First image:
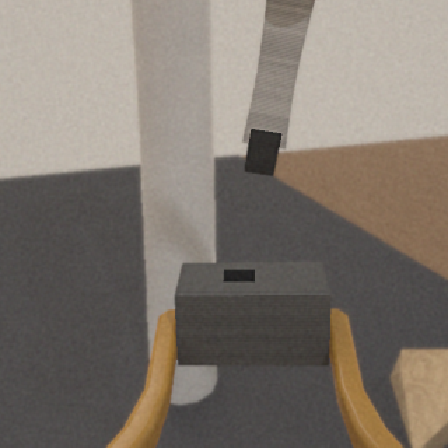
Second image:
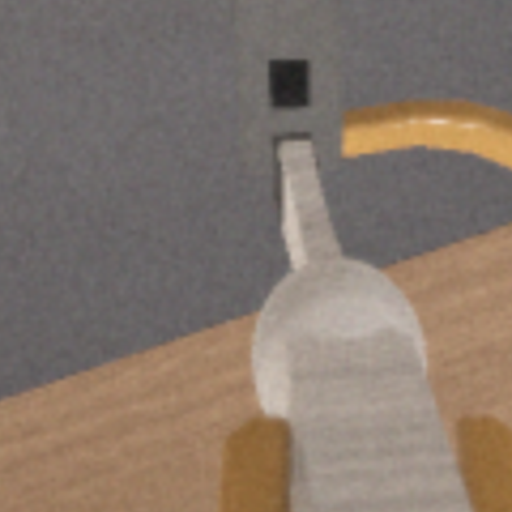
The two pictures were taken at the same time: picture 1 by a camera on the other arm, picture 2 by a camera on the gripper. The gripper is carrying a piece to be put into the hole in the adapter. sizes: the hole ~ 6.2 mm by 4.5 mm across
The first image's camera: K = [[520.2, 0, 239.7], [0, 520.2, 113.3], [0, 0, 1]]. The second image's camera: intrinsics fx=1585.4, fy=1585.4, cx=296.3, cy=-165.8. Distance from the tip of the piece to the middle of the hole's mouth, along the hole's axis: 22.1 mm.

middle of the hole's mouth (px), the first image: (239, 275)
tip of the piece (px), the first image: (258, 170)
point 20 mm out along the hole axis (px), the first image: (237, 181)
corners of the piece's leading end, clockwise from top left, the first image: (244, 163), (273, 168), (273, 176), (243, 172)
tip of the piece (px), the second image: (290, 159)
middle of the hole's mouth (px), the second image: (289, 84)
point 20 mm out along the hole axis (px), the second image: (292, 182)
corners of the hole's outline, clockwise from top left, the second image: (268, 60), (308, 58), (309, 107), (270, 108)
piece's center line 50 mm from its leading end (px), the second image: (358, 441)
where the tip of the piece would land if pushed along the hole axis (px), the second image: (286, 51)
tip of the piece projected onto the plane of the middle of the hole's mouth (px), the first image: (259, 275)
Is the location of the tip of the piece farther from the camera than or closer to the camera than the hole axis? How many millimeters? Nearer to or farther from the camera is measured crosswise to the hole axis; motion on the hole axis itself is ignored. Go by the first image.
farther, 0.1 mm
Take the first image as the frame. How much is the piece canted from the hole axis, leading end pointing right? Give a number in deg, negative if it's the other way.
-10
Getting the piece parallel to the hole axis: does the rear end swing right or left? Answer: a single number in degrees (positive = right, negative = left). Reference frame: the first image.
-10
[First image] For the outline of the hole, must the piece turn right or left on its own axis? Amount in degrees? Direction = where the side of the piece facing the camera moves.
right, 1°
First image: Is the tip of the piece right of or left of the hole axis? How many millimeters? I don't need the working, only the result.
right, 4.1 mm
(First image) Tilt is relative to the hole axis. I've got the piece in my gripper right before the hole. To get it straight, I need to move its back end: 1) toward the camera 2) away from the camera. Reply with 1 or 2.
2
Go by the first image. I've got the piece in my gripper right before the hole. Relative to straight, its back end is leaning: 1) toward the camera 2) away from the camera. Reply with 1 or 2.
1
